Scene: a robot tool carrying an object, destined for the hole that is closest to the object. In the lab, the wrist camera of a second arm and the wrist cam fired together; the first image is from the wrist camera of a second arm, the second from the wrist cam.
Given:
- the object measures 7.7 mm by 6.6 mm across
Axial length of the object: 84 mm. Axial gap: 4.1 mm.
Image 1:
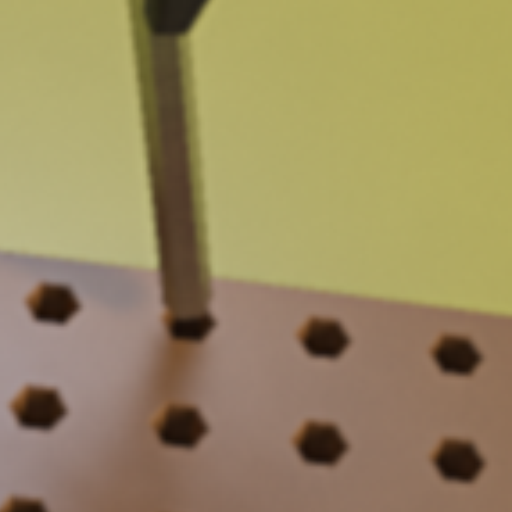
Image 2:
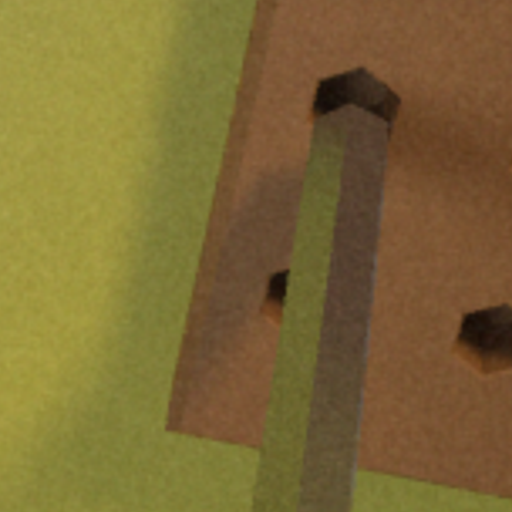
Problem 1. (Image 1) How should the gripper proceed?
Tilt the object's tail end 11 degrees right, pivoting on its tip. Roll it 13 degrees clockwise, as seen from its tail end. Shift the object 0.6 mm right. Then guide it straight in.
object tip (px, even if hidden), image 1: [187, 302]
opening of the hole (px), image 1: [188, 320]
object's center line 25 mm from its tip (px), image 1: [176, 184]
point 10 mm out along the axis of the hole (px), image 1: [196, 278]
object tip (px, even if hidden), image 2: [351, 136]
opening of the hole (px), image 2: [352, 111]
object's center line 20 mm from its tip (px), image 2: [333, 273]
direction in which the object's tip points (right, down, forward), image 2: [0.11, -0.65, 0.75]
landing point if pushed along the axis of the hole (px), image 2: [351, 118]
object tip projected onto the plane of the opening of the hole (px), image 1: [184, 319]
